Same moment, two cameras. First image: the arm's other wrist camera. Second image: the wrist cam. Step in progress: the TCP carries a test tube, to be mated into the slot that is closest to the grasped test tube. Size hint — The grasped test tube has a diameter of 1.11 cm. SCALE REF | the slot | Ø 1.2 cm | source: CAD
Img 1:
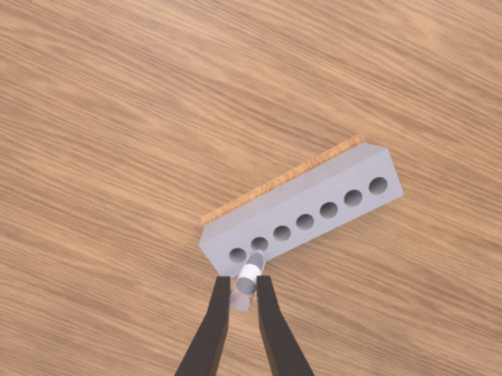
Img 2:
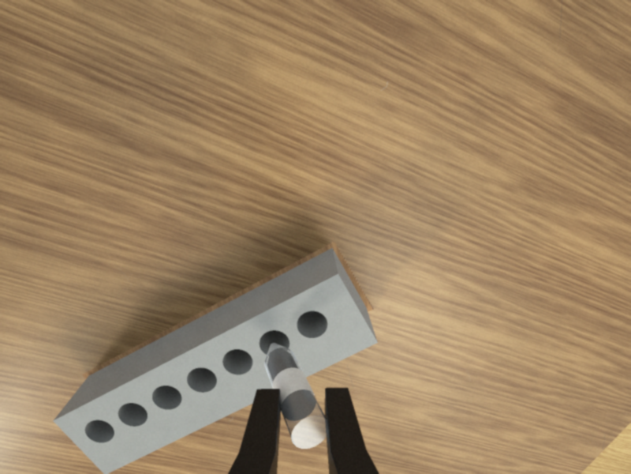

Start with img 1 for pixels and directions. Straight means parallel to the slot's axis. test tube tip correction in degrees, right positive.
-17

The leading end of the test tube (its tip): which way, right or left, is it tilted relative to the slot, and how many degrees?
Right, 17°

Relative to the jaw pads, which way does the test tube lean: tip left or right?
right

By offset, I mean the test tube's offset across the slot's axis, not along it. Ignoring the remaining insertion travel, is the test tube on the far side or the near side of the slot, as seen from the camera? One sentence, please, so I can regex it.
It is on the far side.

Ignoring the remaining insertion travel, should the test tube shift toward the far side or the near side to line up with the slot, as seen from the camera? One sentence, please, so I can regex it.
It should shift toward the near side.

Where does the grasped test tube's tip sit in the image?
[260, 251]

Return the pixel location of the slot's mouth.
[259, 244]

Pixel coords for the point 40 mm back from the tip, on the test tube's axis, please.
[241, 295]

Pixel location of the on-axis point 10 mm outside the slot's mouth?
[260, 253]

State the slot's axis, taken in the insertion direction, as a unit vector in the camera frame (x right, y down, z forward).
[-0.03, -0.31, 0.95]

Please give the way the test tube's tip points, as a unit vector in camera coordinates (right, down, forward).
[0.26, -0.30, 0.92]

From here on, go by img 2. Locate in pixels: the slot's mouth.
[274, 343]

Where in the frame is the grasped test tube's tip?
[273, 346]

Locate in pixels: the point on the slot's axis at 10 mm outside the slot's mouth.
[272, 359]

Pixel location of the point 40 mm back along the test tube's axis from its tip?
[305, 421]

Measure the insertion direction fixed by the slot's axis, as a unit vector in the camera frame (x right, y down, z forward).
[-0.03, -0.31, 0.95]

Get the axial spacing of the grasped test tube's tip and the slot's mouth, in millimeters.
4.6 mm

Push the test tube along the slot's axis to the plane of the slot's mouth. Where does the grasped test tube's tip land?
[274, 339]

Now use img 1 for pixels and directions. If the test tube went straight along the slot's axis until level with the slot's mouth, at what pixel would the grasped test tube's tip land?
[259, 247]

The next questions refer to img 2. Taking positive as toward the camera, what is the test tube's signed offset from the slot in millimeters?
+1.9 mm

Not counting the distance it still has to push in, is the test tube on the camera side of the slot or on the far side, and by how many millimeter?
On the camera side, 1.9 mm.
